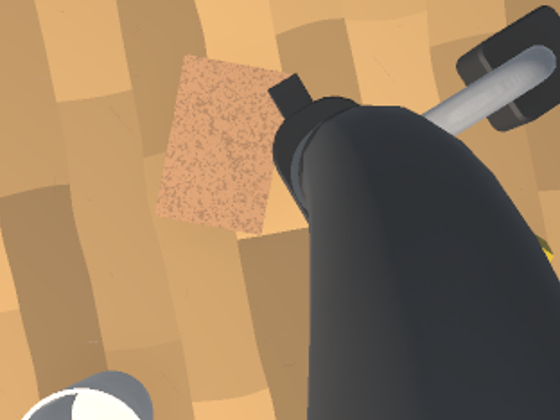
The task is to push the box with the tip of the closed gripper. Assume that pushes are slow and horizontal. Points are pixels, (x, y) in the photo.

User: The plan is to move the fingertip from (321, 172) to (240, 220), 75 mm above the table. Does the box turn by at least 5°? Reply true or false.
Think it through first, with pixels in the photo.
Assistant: In the photo, it goes mostly left.
The center of mass is at (227, 147).
The push's line passes below the center of mass.
Pushing left, below the center of mass, turns it clockwise.
Answer: true
